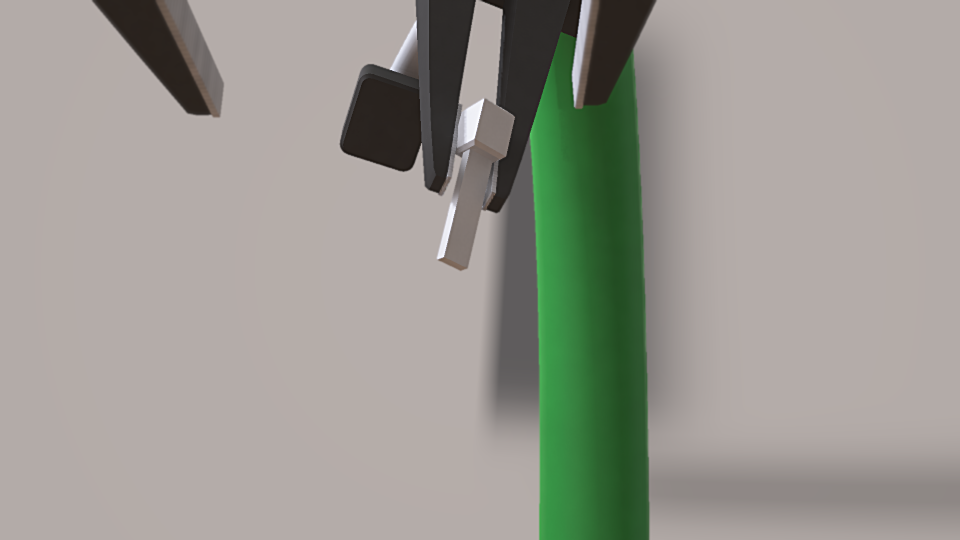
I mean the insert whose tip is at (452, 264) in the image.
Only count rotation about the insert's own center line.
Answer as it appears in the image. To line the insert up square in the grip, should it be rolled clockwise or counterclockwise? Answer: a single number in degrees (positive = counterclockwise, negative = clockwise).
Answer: +18
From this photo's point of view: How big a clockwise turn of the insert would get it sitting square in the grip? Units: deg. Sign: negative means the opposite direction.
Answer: -18
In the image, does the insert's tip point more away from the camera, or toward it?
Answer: toward
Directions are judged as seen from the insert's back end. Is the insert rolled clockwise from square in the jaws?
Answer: no
